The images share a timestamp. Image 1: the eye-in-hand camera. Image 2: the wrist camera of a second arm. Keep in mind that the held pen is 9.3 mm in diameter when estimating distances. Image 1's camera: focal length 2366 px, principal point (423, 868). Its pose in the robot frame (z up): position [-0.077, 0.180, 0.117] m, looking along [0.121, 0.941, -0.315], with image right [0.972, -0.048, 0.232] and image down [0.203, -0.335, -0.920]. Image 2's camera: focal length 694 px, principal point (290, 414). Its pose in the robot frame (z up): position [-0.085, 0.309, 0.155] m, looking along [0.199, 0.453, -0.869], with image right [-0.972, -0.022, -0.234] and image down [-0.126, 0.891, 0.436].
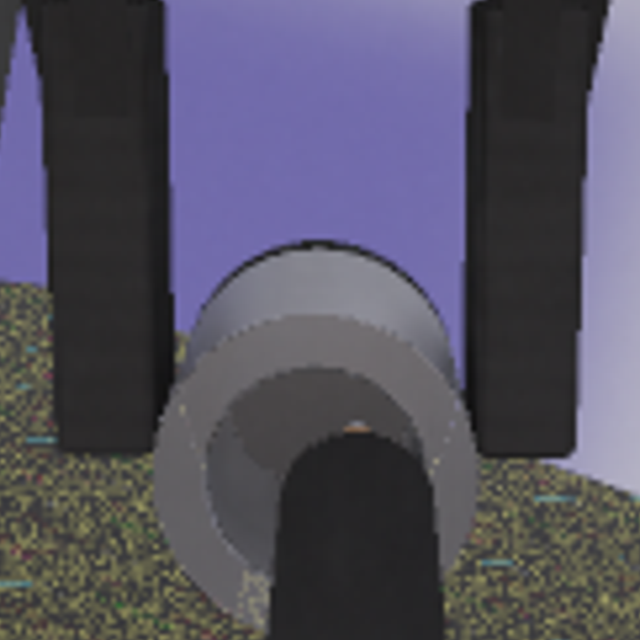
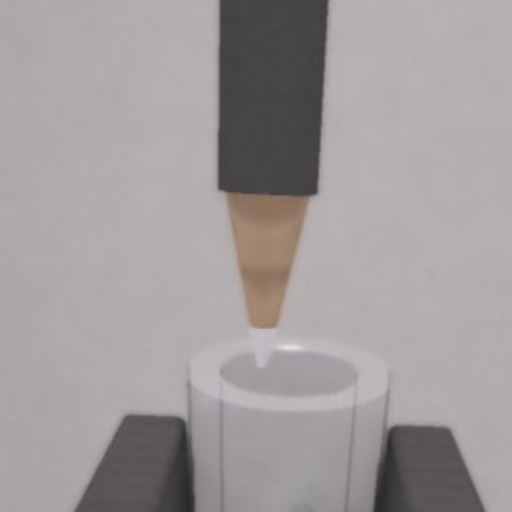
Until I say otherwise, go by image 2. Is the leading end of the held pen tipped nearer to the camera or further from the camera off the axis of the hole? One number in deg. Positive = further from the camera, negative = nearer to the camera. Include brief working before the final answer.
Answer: If it were straight, the held pen would be seen about 69° from end-on
It's seen about 74° from end-on
Its back end leans 74 - 69 = 5° further from the camera, so its leading end points nearer to the camera
So: -5

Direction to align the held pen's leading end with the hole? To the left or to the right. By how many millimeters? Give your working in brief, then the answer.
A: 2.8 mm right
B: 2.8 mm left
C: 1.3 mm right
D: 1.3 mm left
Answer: Leading end at (262, 366), hole at (289, 369)
Gap along the axis ≈ 1.6 mm
Pushed straight in, it lands at (261, 381)
Its miss has a component of 27.2 px to the left
Scale that way ≈ 9.64 px/mm
Offset = 27.2 / 9.64 = 2.8 mm
So: A

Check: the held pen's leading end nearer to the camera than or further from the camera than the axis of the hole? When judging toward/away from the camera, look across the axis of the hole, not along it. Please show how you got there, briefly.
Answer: Image 2: leading end at (262, 366), hole at (289, 369)
Image 1: leading end at (357, 428), hole at (316, 481)
Let g be the gap along the axis, d the offset away from image 2's camera, and s the offset to the right in image 2
s ≈ -2.8 mm
In image 2 it looks 0.1 mm out along the axis: 0.94 g + 0.35 d + 0.01 s = 0.1
In image 1 it looks -3.5 mm out along the axis: 0.22 g + 0.97 d + 0.06 s = -3.5
Solving: g = 1.5 mm, d = -3.8 mm
So: nearer

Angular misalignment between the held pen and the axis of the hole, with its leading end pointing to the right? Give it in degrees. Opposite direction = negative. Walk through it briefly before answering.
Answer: Leading end at (262, 366)
30 mm back along its center line: (273, 29)
If it were straight, that would be at (269, 25)
The difference has a component of 3.3 px to the right
At about 11.91 px/mm, that's 3.3 / 11.91 = 0.3 mm
Its back end leans asin(0.3 / 30) = 1° that way, so its leading end points to the left
So: -1

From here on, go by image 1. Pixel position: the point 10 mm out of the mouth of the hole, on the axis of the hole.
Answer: (314, 517)

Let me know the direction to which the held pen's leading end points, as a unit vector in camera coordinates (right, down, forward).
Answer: [-0.02, -0.45, 0.89]

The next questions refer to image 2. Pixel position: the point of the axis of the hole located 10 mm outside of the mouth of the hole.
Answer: (293, 275)

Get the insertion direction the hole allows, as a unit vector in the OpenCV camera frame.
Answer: [-0.04, 0.91, 0.41]

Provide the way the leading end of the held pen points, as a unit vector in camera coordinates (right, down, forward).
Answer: [-0.05, 0.94, 0.34]

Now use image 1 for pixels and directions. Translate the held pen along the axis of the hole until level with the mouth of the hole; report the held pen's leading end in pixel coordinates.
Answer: (357, 423)

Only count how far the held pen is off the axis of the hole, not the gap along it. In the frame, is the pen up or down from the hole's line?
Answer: It's up from the line in the frame.
